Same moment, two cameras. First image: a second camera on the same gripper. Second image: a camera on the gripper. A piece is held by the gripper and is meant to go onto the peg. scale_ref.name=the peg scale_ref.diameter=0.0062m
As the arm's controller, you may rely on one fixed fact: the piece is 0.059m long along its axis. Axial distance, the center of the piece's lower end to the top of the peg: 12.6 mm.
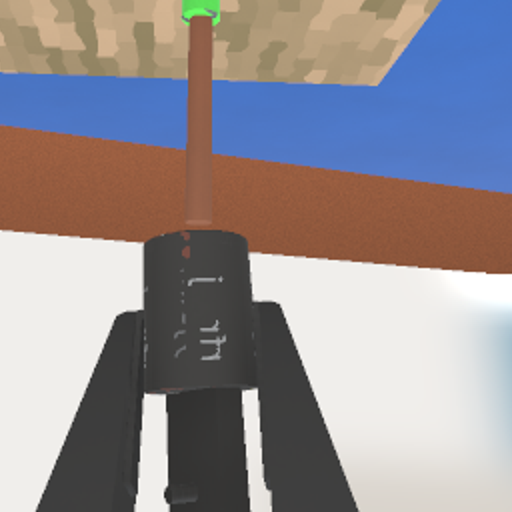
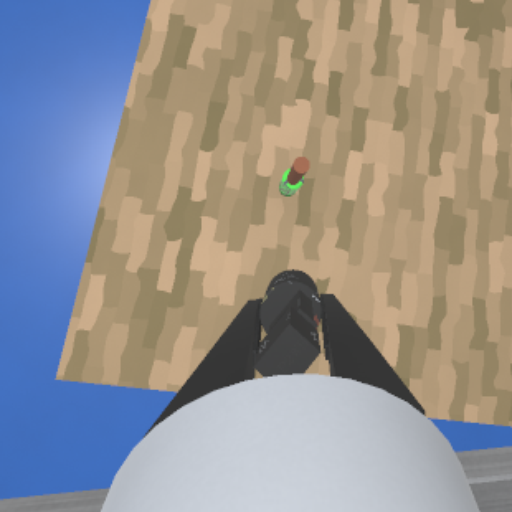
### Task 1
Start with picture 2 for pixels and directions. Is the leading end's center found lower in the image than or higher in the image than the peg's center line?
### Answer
lower
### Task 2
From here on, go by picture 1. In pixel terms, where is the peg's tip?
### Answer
(198, 222)
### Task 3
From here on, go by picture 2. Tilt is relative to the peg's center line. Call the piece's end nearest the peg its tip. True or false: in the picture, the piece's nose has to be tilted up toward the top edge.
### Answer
False
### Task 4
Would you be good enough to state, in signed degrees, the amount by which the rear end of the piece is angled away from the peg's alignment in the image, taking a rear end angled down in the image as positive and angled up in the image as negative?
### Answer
+3°
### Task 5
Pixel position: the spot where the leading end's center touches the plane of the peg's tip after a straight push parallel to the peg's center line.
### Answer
(290, 291)
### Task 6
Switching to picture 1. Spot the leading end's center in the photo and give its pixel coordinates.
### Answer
(195, 243)
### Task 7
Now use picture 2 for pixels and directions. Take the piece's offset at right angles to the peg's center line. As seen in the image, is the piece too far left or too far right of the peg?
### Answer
Too far left
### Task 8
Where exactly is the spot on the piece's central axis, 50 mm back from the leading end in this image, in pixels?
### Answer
(288, 346)
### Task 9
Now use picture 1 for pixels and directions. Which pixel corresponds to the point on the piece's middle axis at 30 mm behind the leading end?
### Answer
(205, 463)
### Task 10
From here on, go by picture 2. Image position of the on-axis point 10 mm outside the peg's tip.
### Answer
(303, 161)
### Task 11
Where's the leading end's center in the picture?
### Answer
(292, 296)
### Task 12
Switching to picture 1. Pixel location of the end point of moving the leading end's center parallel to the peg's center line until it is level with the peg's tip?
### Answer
(196, 166)
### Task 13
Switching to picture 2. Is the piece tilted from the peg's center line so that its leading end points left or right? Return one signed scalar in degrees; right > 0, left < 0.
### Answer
4
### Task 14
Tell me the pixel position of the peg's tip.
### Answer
(301, 164)
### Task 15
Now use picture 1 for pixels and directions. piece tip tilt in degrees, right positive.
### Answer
-4
